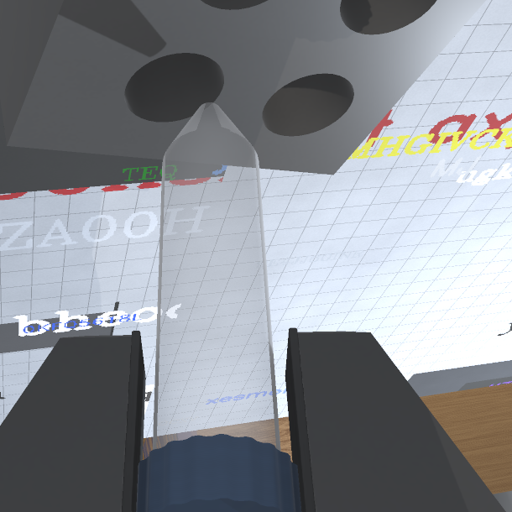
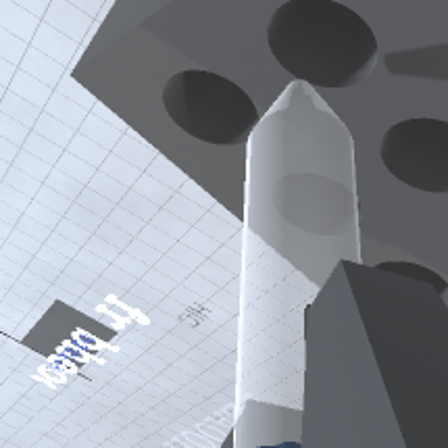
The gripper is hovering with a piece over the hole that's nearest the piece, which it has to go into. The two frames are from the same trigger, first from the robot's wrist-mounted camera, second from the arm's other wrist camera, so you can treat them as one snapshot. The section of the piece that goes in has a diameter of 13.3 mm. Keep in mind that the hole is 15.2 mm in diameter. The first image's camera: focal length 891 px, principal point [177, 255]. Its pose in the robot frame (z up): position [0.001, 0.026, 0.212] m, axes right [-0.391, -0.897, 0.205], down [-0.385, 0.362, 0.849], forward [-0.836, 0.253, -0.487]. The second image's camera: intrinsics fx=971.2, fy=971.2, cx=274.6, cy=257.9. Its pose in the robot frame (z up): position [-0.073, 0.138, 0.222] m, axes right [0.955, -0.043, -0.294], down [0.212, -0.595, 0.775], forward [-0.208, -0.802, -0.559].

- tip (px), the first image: [209, 111]
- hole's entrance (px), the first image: [174, 89]
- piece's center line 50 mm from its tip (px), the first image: [215, 400]
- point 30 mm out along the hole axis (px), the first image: [220, 260]
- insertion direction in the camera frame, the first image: [-0.21, -0.85, 0.49]
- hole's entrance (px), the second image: [321, 44]
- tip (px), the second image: [299, 89]
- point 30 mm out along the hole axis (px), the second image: [252, 214]
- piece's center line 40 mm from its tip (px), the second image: [301, 325]
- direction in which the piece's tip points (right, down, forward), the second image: [0.01, -0.74, 0.68]
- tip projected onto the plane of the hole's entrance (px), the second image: [310, 63]
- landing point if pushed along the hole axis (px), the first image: [201, 84]
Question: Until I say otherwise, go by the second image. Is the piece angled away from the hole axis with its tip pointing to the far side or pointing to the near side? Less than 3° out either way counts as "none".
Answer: far side
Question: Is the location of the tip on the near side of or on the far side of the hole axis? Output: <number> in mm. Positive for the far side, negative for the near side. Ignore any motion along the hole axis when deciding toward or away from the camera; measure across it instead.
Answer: +4.1
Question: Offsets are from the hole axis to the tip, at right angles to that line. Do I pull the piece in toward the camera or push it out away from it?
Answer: Pull it in toward the camera, 4.1 mm.
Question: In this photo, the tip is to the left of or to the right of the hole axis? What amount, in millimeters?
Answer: left, 0.4 mm
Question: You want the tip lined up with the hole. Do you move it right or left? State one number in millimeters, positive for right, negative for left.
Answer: +0.4
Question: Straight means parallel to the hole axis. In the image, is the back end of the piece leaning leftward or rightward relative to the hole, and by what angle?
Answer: Rightward, 14°
